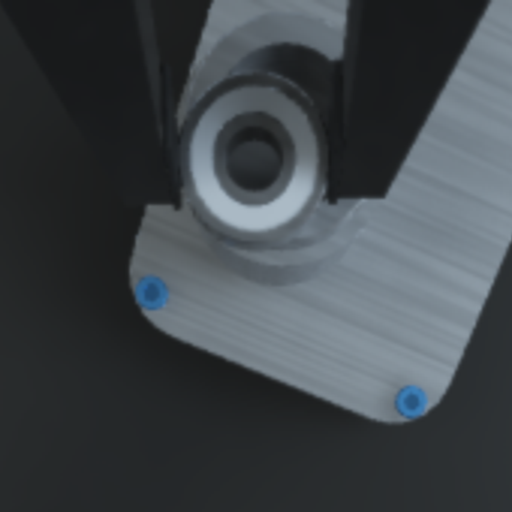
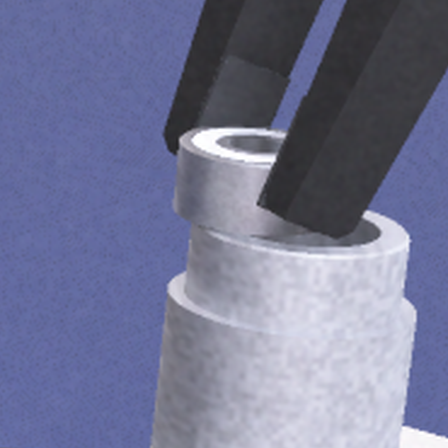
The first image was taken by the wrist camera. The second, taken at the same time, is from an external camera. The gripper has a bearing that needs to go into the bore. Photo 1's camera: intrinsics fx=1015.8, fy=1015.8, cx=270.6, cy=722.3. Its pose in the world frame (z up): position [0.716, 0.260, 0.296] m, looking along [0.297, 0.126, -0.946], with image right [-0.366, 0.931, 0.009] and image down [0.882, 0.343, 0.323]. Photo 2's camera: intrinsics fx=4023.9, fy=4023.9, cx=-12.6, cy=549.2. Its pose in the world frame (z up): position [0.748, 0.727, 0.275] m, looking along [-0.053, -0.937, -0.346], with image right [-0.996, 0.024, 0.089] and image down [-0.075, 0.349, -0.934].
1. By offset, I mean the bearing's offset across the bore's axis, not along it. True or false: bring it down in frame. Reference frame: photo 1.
False

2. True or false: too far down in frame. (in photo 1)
True

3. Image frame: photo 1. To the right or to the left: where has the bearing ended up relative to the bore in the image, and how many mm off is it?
To the left, 4 mm

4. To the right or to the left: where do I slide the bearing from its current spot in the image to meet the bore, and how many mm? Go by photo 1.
To the right, 4 mm
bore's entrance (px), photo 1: [285, 129]
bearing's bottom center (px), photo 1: [254, 171]
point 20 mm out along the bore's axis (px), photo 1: [289, 89]
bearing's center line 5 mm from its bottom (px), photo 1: [254, 164]
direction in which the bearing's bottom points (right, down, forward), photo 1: [-0.01, -0.33, 0.94]
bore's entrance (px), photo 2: [301, 224]
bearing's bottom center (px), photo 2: [250, 213]
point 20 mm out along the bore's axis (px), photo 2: [320, 64]
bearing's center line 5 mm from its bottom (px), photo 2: [254, 174]
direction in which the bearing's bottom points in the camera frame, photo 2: [-0.08, 0.93, 0.35]
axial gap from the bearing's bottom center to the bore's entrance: 0 mm
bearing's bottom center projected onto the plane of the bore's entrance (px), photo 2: [250, 215]
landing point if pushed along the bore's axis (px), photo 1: [254, 172]

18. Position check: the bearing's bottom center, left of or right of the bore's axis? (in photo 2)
left
